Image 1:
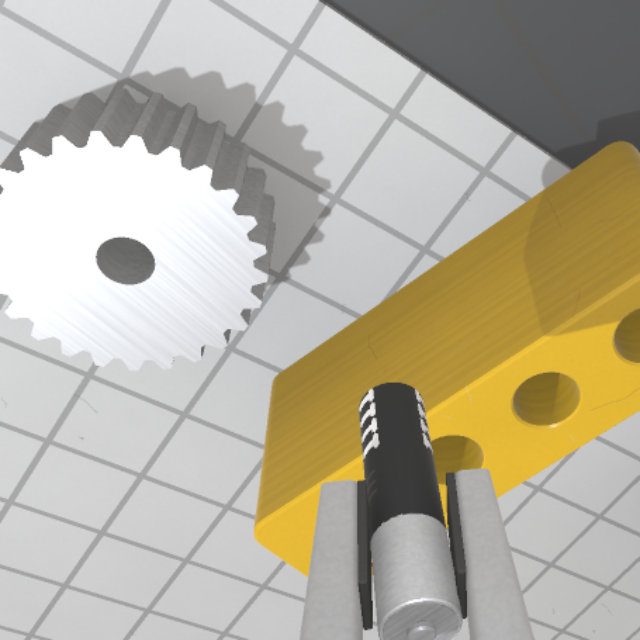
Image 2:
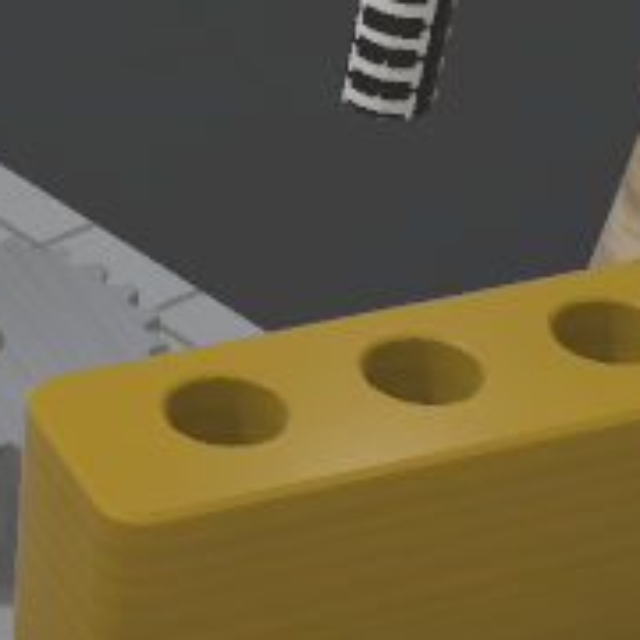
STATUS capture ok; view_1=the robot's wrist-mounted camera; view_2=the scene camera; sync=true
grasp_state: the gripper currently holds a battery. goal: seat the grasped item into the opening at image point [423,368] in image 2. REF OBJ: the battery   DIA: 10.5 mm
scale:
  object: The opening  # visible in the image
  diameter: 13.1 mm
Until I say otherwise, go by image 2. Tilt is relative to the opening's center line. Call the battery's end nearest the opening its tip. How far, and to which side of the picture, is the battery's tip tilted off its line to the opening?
3° to the left
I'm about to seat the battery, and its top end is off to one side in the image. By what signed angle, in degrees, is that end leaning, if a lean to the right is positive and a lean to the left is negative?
3°
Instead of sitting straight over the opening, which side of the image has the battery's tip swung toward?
Left
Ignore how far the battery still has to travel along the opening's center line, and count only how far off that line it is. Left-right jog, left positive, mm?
-9 mm
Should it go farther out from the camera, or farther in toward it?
Farther in toward the camera, 28 mm.
